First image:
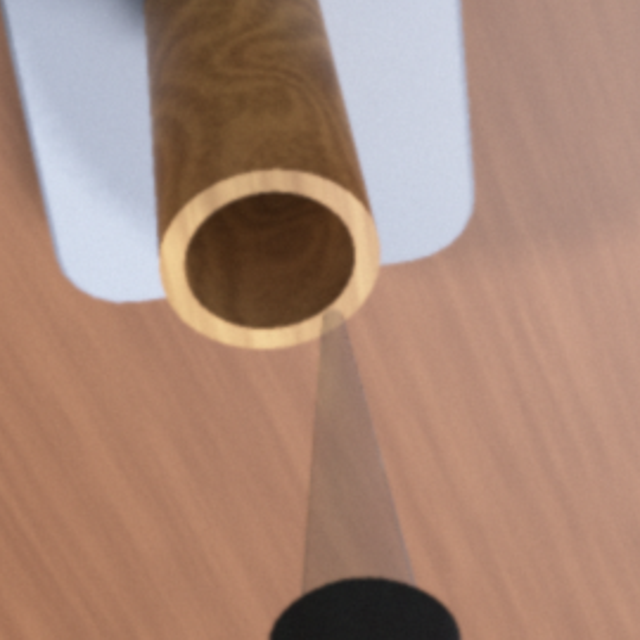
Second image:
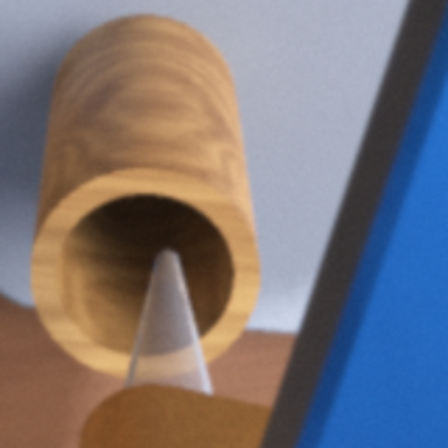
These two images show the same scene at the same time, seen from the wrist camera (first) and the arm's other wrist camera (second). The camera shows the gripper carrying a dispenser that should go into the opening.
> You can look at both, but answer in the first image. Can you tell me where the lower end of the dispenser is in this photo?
(332, 316)
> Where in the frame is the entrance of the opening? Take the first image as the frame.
(270, 261)
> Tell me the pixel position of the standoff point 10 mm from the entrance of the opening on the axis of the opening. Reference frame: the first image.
(281, 336)
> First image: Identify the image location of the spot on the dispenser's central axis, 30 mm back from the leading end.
(359, 601)
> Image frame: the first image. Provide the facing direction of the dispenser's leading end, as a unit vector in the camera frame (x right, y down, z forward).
[0.00, -0.46, 0.89]
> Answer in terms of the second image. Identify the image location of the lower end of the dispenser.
(167, 260)
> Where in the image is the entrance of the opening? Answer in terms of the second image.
(145, 276)
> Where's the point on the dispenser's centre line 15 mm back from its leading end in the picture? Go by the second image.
(167, 350)
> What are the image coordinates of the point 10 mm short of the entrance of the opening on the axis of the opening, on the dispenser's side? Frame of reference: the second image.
(145, 325)
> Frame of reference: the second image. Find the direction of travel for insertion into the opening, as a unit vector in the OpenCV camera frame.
[-0.01, -0.43, 0.90]
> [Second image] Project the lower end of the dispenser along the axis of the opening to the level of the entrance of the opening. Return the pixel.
(166, 228)
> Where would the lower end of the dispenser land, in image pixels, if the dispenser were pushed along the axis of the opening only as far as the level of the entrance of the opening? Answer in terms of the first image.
(322, 265)
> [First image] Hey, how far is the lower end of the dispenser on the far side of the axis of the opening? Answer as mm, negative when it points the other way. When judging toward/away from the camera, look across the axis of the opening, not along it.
1.4
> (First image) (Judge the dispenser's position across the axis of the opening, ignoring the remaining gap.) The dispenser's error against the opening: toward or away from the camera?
Away
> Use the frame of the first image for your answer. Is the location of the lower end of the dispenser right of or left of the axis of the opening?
right
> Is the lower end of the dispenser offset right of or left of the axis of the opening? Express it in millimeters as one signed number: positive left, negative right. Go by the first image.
-4.6
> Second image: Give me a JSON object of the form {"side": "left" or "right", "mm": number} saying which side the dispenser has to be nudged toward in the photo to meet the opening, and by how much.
{"side": "left", "mm": 1.9}
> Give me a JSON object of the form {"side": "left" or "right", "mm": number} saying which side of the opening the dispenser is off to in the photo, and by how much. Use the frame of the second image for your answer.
{"side": "right", "mm": 1.9}
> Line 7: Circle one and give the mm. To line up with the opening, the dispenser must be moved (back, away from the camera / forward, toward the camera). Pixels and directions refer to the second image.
Back, away from the camera, 4.5 mm
